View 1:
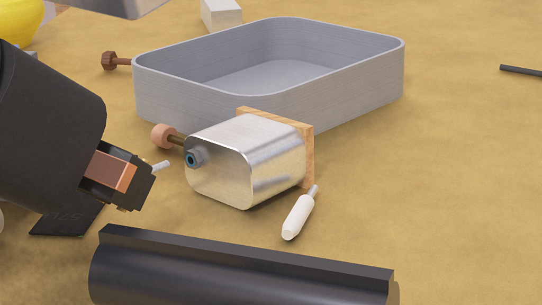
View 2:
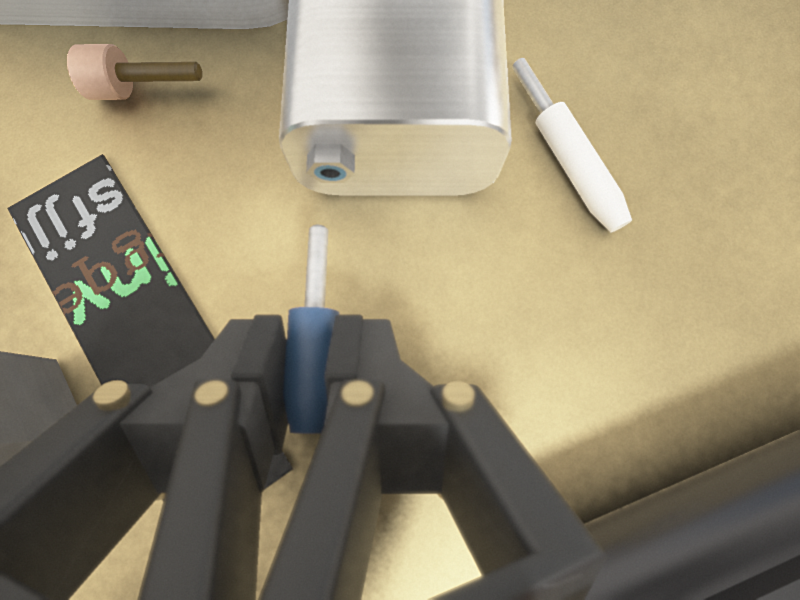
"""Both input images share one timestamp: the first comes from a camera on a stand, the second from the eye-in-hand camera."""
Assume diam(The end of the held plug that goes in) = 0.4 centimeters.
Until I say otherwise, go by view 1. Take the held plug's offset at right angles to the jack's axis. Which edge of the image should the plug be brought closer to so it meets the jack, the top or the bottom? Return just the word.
bottom
